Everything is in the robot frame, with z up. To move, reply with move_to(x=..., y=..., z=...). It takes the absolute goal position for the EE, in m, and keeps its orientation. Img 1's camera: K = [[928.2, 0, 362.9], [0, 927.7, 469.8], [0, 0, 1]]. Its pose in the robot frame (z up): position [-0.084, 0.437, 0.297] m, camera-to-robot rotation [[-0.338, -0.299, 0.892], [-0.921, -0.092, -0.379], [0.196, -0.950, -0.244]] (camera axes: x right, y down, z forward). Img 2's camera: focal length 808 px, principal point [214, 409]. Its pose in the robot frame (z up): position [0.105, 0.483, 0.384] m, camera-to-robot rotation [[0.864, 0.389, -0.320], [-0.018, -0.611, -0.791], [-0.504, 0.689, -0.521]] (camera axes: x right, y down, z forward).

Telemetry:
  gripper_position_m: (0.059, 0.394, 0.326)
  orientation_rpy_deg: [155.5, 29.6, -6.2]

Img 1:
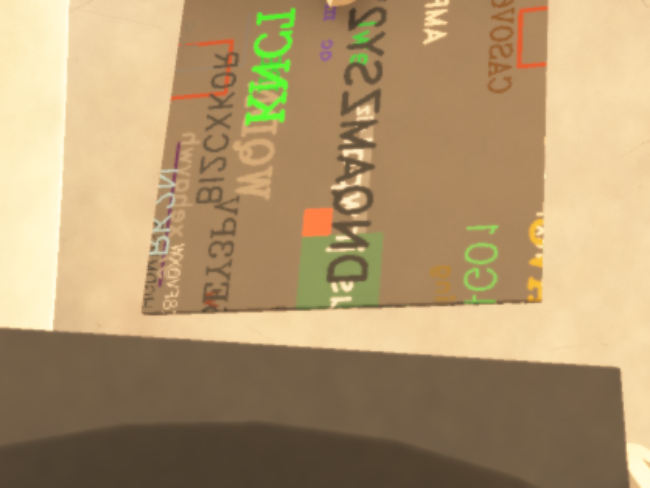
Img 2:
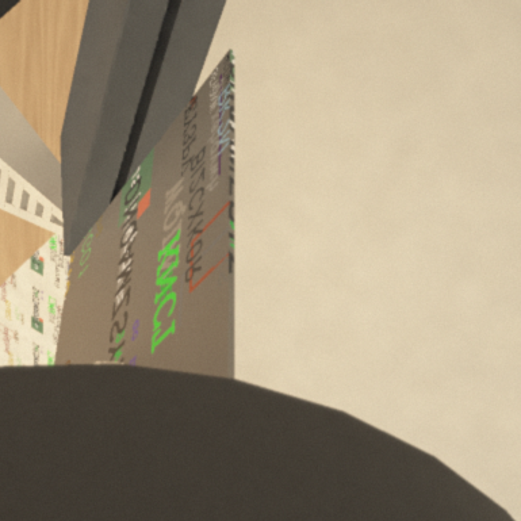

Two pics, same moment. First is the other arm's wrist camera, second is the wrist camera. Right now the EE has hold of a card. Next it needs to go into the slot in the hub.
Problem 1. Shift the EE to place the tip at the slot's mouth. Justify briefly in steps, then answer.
Now at (0.059, 0.394, 0.326)
Move by (-0.004, 0.007, -0.009)
x: 0.059 - 0.004 = 0.055
y: 0.394 + 0.007 = 0.401
z: 0.326 - 0.009 = 0.317
Answer: move_to(x=0.055, y=0.401, z=0.317)
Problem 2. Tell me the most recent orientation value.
[155.5, 29.6, -6.2]
